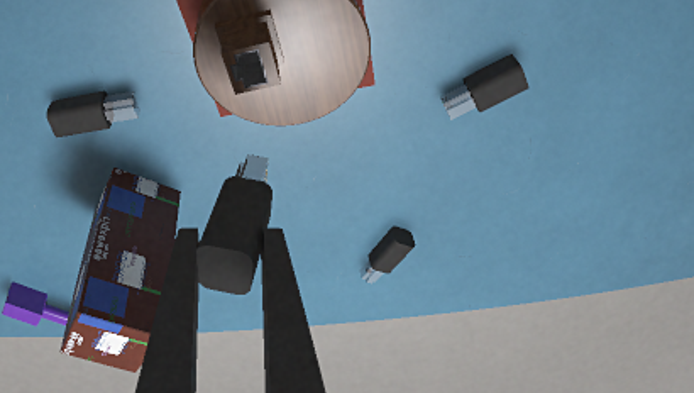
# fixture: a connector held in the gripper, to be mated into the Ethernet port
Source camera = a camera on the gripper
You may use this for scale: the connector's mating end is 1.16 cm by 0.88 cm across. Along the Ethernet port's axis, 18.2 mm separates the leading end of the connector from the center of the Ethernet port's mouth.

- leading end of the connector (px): (257, 170)
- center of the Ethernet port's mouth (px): (251, 69)
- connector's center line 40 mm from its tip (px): (227, 259)
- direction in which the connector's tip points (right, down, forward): [0.23, -0.68, 0.70]
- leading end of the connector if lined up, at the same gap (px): (252, 100)
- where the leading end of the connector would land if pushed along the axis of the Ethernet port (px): (255, 136)
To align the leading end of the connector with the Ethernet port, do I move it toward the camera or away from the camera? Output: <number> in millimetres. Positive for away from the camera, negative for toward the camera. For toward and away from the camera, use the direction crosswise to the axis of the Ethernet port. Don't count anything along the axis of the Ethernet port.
-26.7
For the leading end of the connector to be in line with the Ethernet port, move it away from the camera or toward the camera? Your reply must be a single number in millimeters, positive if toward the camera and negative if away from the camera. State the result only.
+26.7
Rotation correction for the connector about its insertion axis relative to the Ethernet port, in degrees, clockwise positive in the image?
-17
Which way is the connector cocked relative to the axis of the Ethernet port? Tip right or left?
right
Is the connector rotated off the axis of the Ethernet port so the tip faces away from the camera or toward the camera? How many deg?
away, 5°
